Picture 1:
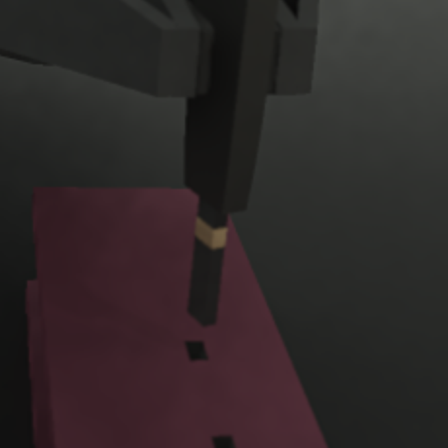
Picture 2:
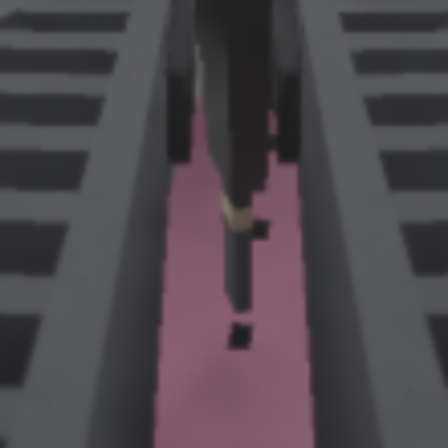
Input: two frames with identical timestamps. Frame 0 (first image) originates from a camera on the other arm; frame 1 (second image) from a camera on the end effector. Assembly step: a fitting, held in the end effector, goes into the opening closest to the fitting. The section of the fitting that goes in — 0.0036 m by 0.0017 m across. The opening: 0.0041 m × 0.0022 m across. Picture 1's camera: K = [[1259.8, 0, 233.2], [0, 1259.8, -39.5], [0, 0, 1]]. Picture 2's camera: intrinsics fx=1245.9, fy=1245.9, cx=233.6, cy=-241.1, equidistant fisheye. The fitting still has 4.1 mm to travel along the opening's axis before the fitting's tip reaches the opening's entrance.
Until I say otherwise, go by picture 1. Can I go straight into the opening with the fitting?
No. Roll the fitting 21° clockwise, as seen from its top. Then guide it straight in.

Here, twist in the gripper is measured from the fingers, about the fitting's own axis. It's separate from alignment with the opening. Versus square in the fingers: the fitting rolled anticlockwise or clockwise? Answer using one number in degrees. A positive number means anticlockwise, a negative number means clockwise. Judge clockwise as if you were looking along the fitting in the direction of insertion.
15
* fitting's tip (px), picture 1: [201, 318]
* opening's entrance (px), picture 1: [196, 350]
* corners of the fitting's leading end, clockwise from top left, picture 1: [186, 312], [199, 309], [216, 324], [203, 327]
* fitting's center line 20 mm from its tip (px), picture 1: [219, 149]
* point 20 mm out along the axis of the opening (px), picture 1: [212, 184]
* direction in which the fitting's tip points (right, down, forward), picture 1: [-0.10, 0.97, 0.23]
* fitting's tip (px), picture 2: [238, 302]
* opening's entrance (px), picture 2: [240, 336]
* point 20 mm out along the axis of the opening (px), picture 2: [239, 156]
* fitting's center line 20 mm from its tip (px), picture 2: [235, 114]
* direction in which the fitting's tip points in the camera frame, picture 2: [0.01, 0.97, 0.23]
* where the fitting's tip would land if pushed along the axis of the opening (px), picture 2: [238, 335]
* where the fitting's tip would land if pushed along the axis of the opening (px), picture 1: [198, 351]
